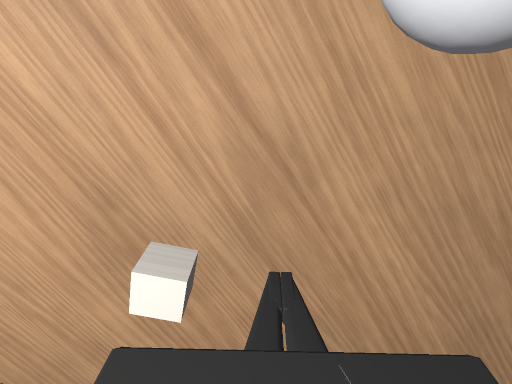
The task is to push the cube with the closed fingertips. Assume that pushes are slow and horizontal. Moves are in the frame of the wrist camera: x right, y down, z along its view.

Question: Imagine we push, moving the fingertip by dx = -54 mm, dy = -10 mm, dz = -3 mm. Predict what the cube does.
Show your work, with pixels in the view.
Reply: The push goes from [279, 278] to [179, 262].
In the view, it goes mostly left.
The center of mass is at [165, 280]. Projected to the push's height, it's at [167, 276].
The push's line passes above the center of mass.
Pushing left, above the center of mass, turns it counterclockwise.
Answer: It slides, and turns counterclockwise by about 40° (seen from above).

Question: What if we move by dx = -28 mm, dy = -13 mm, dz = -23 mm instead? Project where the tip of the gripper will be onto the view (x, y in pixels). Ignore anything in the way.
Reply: [224, 265]
